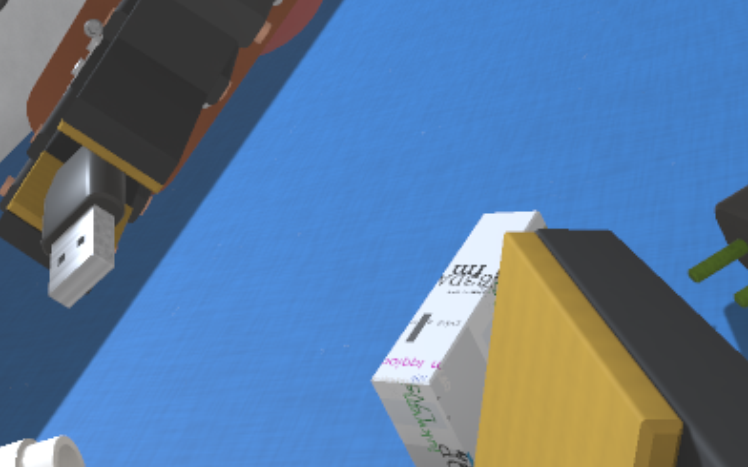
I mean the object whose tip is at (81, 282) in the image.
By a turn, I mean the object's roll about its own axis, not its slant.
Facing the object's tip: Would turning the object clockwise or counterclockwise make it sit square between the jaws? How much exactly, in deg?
counterclockwise, 10°
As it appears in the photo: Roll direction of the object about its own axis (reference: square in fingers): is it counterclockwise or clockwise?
clockwise
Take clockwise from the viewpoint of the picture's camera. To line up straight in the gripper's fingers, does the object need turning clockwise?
no
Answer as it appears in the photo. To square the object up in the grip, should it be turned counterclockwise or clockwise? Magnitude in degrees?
counterclockwise, 10°
